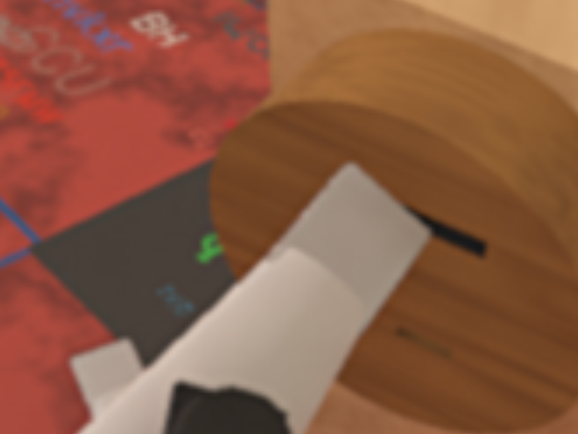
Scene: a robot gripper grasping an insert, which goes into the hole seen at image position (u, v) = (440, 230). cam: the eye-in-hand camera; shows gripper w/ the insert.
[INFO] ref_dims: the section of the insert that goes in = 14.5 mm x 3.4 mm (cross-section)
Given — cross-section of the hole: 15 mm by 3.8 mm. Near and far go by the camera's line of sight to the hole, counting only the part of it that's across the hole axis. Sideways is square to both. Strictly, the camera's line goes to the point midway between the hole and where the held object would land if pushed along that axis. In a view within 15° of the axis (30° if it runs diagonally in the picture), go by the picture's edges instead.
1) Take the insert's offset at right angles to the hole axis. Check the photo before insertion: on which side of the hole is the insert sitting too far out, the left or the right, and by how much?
The left, 8 mm

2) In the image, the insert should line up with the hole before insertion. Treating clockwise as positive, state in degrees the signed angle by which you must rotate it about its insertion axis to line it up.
-30°

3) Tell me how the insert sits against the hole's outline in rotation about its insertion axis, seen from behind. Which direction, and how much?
Clockwise, 30 degrees

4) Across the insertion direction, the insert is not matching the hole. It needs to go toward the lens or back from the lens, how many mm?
Back from the lens, 7 mm.

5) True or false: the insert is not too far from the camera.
True

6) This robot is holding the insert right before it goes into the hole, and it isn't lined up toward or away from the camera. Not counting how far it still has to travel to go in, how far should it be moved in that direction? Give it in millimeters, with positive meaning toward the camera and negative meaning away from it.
-7 mm

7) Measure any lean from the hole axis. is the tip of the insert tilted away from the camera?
no

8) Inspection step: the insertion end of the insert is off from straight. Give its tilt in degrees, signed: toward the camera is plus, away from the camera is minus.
7°
